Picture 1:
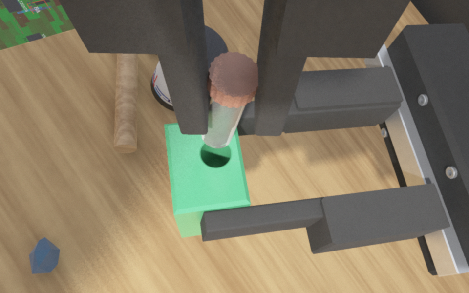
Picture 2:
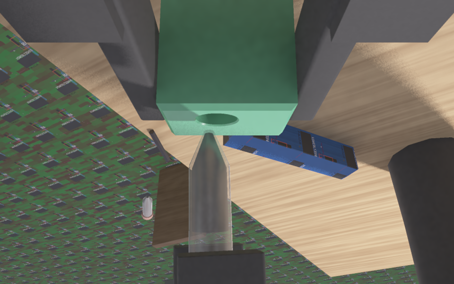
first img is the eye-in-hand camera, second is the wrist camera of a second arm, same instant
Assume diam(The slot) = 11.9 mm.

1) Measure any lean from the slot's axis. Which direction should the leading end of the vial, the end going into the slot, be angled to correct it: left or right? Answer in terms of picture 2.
right

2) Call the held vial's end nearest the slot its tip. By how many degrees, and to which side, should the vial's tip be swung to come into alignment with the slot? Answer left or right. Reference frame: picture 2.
2 degrees, right

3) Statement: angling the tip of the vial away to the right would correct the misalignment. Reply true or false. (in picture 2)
true

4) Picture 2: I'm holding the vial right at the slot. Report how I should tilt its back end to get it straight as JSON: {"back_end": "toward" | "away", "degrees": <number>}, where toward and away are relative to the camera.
{"back_end": "away", "degrees": 5}

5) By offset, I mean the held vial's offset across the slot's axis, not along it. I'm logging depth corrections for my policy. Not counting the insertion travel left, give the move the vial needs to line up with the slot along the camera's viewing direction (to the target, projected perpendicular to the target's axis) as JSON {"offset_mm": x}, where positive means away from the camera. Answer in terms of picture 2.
{"offset_mm": -0.6}

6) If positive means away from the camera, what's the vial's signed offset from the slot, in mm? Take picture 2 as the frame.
+0.6 mm

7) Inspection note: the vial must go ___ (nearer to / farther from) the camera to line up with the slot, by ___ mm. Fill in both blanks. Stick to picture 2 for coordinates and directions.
Nearer to, 0.6 mm

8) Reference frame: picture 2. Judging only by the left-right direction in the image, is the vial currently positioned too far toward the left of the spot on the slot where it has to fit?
Yes

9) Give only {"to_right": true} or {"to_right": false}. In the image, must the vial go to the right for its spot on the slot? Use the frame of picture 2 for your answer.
{"to_right": true}

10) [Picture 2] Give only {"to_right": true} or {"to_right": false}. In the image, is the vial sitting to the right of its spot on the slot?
{"to_right": false}
